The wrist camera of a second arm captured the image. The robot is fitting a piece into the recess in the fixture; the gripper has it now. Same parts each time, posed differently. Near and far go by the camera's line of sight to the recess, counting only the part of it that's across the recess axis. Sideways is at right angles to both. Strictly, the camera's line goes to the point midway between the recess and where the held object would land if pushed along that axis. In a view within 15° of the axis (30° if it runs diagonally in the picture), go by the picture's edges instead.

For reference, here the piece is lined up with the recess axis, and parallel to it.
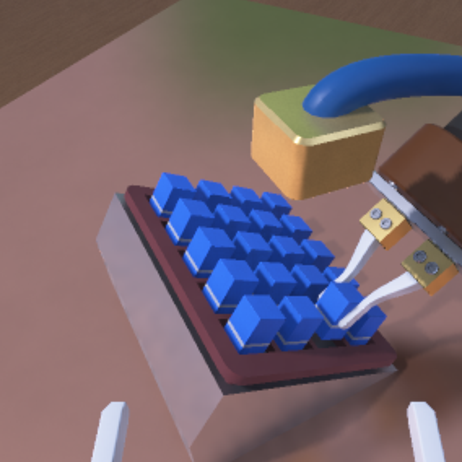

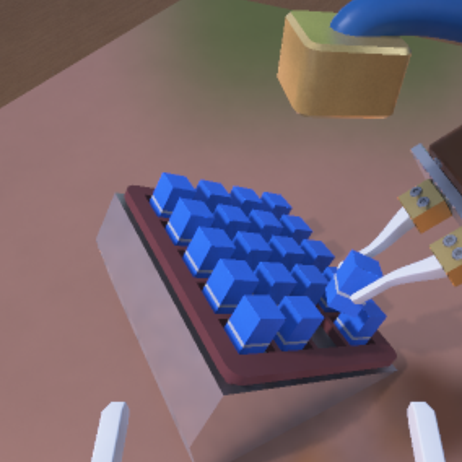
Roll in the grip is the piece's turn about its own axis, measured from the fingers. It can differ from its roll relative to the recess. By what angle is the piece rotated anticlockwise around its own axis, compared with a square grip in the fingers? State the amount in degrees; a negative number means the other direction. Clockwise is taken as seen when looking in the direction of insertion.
-17
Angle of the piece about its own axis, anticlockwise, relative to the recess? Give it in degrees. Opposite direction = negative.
-33
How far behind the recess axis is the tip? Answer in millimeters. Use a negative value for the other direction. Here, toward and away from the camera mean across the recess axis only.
-4
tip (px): (339,303)
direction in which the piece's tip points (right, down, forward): [-0.45, 0.76, 0.46]

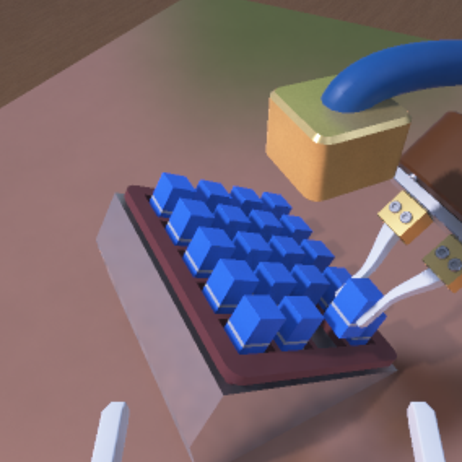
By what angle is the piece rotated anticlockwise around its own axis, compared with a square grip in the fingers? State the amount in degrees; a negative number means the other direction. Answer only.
0
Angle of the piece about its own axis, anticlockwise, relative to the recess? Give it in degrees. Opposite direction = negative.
0
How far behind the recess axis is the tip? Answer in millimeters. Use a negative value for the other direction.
-4
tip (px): (340,326)
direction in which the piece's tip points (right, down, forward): [-0.45, 0.76, 0.48]

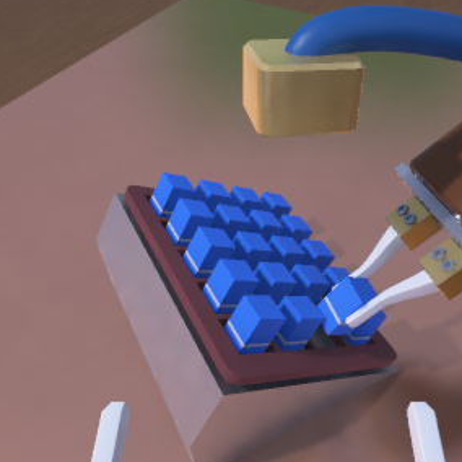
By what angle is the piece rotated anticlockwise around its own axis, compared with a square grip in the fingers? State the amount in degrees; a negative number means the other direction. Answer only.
18
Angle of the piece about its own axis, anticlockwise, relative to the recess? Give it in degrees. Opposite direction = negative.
-1
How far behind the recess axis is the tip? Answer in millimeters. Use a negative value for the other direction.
-10
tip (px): (331,321)
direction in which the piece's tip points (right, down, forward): [-0.54, 0.65, 0.54]

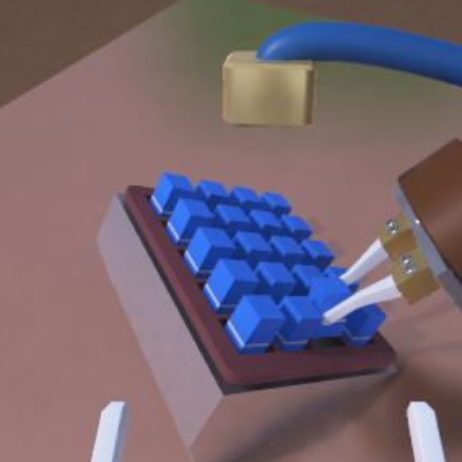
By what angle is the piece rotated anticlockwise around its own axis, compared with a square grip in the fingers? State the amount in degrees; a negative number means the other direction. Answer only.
17
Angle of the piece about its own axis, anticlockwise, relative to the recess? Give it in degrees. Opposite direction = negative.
-18
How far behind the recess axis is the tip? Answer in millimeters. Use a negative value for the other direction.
-3
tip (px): (322,328)
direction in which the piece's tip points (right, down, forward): [-0.14, 0.89, 0.44]

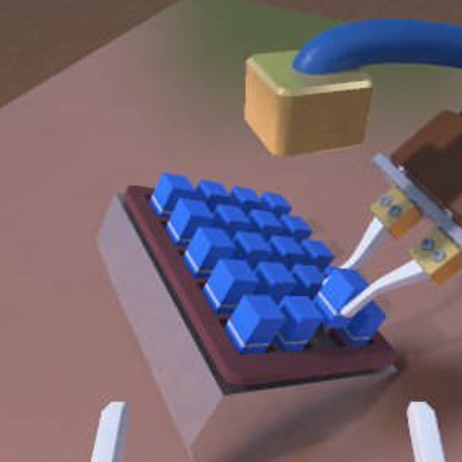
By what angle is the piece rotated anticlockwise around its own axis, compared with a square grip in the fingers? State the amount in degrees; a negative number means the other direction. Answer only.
8
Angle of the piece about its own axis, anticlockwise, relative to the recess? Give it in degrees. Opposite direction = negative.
0
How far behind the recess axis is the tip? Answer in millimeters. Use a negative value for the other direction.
-3
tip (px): (327,316)
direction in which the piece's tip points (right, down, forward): [-0.46, 0.77, 0.44]

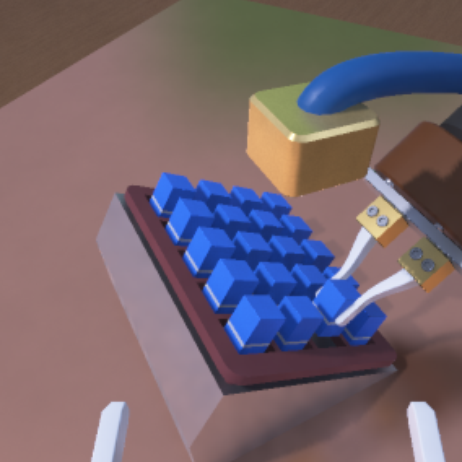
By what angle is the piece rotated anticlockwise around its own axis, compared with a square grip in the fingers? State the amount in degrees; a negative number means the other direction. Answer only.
0
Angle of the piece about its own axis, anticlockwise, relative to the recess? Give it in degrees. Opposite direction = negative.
0
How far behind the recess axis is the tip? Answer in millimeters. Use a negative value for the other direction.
1
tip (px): (320,326)
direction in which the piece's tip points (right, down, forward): [-0.46, 0.77, 0.44]

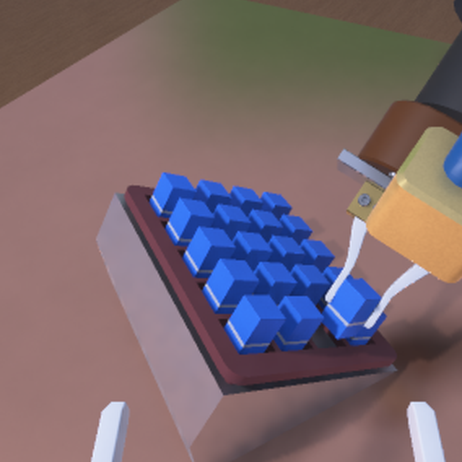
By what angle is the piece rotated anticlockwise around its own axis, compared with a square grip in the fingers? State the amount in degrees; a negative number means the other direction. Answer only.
-29
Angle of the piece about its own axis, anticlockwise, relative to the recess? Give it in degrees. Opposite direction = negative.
6
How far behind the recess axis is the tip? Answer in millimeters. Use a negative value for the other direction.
-2
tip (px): (336,327)
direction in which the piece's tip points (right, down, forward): [-0.45, 0.79, 0.42]
